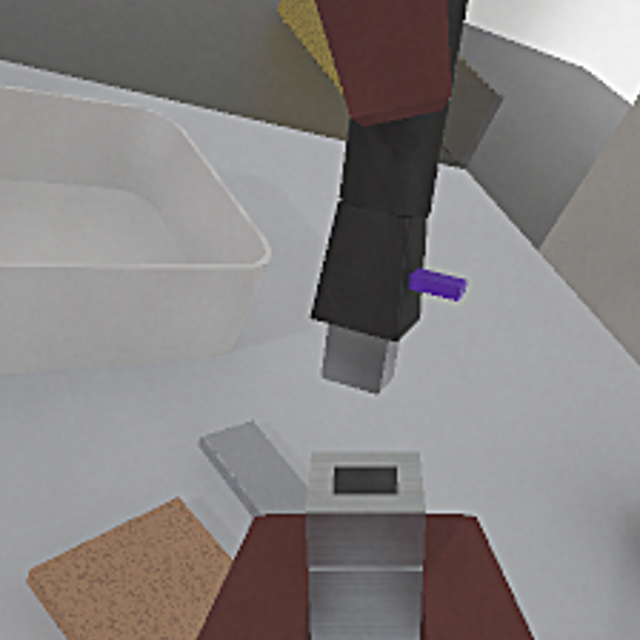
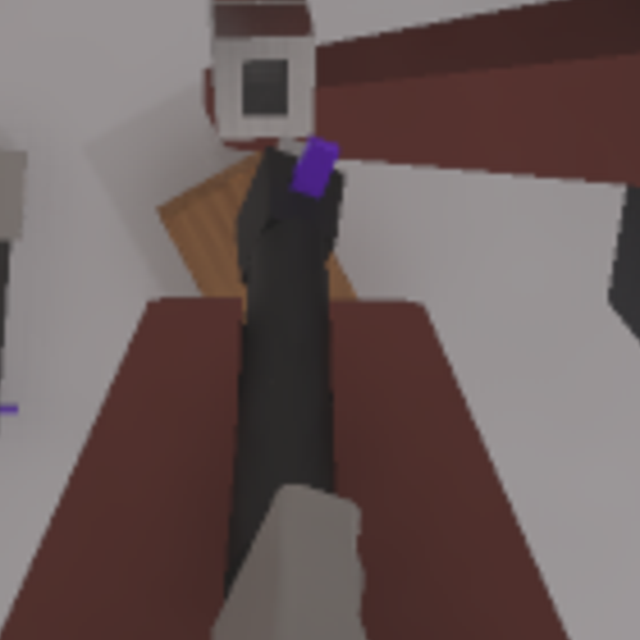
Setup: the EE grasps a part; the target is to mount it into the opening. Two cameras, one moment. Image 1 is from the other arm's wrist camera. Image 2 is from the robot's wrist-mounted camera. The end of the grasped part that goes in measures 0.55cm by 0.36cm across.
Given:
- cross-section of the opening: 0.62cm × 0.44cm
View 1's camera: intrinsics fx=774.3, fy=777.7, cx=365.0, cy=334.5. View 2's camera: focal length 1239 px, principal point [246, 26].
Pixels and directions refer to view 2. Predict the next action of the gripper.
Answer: Tilt the part's back end 5 degrees to the right and 9 degrees further from the camera, pivoting on its tip. Twist it 21 degrees anticlockwise, as seen from its back end. Move the part 1.1 mm to the left and 0.9 mm nearer to the camera. Then push it straight in.

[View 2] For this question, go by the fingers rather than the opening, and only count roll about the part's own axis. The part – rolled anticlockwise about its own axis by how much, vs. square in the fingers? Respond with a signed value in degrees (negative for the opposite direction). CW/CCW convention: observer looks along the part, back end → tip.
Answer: -21

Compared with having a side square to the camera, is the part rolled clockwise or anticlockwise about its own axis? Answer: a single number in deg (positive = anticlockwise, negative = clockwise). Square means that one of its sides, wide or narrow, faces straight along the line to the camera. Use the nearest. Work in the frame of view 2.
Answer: -20
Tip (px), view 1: [357, 379]
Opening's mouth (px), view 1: [365, 479]
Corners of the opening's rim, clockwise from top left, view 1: [334, 465], [396, 465], [398, 494], [332, 494]
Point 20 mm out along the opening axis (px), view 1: [365, 290]
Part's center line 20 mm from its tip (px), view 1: [392, 150]
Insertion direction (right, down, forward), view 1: [0.00, 0.89, 0.46]
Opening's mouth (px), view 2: [265, 88]
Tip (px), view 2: [290, 167]
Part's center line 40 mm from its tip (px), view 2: [282, 490]
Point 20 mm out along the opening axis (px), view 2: [284, 218]
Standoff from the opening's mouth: 12.0 mm
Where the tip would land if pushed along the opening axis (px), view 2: [278, 94]
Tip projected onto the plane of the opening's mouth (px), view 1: [357, 487]
